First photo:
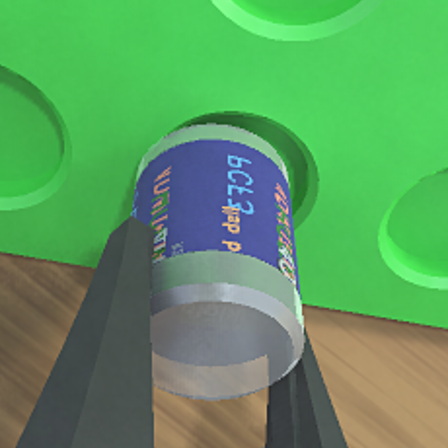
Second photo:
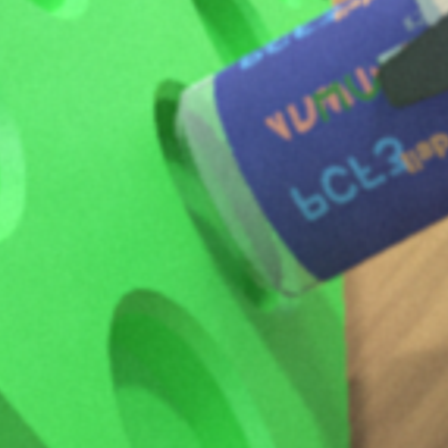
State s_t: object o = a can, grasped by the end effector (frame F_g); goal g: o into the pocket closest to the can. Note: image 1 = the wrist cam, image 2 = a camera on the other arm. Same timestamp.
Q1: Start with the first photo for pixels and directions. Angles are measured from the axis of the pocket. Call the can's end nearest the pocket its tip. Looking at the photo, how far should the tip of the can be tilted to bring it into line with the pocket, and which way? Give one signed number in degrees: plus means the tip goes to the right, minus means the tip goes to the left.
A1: 3°

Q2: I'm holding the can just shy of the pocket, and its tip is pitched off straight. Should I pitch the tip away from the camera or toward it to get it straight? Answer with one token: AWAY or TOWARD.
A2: AWAY

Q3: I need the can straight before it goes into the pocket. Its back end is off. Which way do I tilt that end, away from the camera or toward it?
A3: Toward the camera.

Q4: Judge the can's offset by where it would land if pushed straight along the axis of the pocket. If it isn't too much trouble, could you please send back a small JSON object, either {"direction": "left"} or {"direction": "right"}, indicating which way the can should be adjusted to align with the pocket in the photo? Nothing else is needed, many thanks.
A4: {"direction": "right"}

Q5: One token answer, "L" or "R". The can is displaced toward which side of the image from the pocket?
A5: L

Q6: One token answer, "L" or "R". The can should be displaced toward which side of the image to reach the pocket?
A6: R

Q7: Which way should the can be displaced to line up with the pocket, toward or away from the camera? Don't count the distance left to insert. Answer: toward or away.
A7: away

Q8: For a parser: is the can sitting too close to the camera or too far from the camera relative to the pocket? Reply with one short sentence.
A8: It is too close to the camera.
